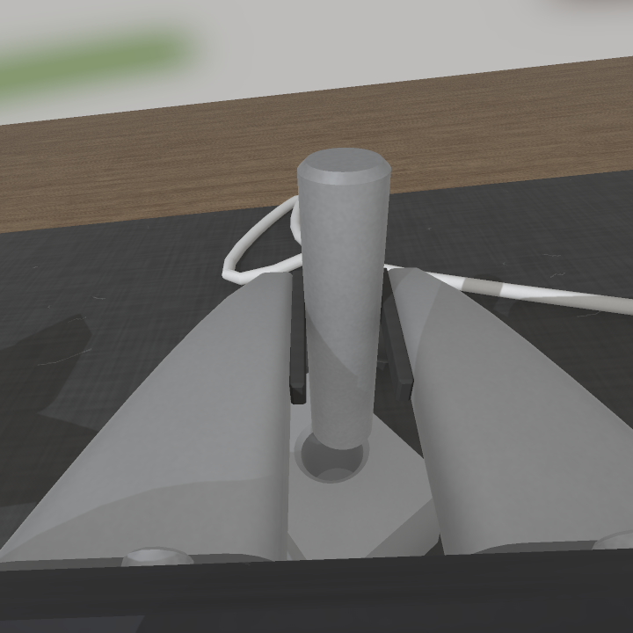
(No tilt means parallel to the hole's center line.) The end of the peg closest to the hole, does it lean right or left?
It leans left.

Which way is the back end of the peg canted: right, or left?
It's canted right.

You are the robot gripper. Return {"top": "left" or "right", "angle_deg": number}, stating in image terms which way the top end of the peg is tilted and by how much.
{"top": "right", "angle_deg": 4}

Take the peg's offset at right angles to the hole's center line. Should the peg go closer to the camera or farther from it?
Farther

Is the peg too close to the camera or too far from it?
Too close

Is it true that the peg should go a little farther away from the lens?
Yes

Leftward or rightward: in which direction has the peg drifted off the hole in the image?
Rightward

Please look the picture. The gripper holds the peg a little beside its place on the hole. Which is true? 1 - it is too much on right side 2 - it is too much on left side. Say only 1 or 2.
1

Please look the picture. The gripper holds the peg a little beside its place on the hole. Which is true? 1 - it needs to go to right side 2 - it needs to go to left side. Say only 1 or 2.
2

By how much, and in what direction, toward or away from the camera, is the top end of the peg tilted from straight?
2° away from the camera

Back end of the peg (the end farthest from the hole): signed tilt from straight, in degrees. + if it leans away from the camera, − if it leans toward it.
2°
